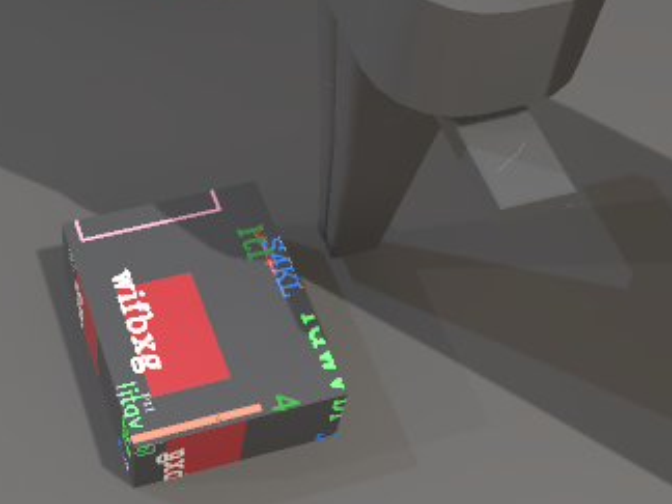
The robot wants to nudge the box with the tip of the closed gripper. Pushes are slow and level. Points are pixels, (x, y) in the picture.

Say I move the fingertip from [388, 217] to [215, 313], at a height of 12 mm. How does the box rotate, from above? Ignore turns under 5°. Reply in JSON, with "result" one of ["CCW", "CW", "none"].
{"result": "none"}

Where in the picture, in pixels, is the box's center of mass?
[196, 328]
